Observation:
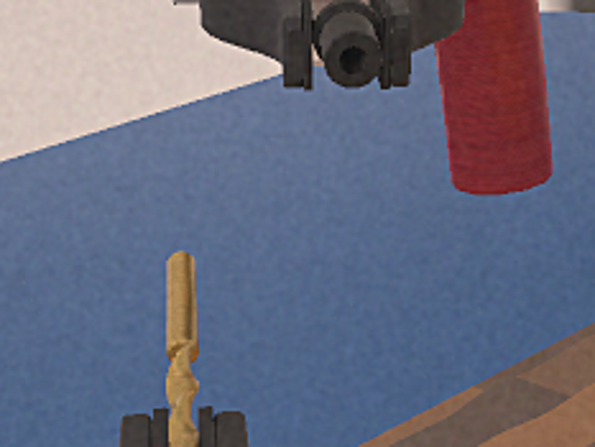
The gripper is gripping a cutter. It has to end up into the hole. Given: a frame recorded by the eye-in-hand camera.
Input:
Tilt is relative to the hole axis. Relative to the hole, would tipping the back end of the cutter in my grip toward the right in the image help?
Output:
No
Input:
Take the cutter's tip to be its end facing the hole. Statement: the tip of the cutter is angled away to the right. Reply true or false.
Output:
false
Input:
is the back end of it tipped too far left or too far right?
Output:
right
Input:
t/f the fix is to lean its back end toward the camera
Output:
true
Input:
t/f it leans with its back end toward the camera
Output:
false
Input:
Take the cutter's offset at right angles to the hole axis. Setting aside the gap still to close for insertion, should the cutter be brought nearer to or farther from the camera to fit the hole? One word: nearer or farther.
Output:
nearer
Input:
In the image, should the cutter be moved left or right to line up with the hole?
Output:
Right
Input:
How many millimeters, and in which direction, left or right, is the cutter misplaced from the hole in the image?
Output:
30.9 mm, left
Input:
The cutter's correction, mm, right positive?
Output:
30.9 mm
